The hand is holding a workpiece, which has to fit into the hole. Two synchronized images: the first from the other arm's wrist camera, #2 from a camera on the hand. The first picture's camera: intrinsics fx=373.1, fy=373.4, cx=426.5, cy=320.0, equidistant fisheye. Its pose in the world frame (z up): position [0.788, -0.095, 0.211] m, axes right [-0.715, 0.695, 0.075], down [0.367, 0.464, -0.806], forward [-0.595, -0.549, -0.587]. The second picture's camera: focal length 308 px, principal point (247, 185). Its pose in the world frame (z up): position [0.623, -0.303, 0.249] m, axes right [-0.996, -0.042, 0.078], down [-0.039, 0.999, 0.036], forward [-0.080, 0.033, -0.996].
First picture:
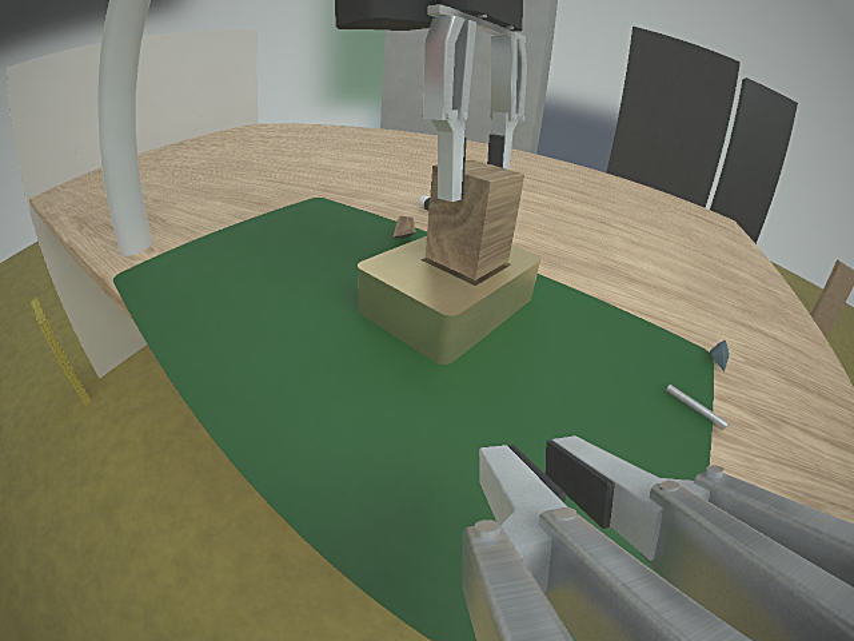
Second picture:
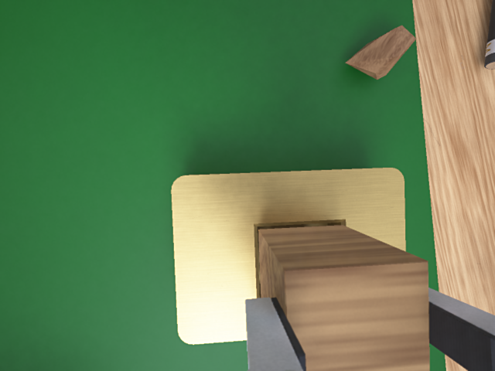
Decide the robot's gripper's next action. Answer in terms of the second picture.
It's lined up and straight, so guide it straight in.
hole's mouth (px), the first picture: (467, 262)
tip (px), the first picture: (467, 259)
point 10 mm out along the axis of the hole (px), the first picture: (469, 250)
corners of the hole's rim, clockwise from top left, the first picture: (424, 260), (461, 243), (508, 264), (474, 284)
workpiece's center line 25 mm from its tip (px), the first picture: (471, 229)
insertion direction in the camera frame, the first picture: [-0.07, 0.81, 0.59]
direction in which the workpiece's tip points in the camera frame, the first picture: [-0.07, 0.81, 0.59]
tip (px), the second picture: (302, 269)
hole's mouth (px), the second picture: (301, 267)
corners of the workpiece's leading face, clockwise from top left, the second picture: (258, 229), (342, 224), (344, 308), (261, 314)
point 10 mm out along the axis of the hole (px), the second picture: (306, 273)
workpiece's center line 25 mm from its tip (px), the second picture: (315, 285)
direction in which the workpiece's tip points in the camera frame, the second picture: [-0.08, -0.04, 1.00]
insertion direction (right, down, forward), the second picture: [-0.08, -0.04, 1.00]
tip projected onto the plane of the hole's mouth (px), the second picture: (301, 267)
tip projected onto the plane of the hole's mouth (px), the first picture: (467, 262)
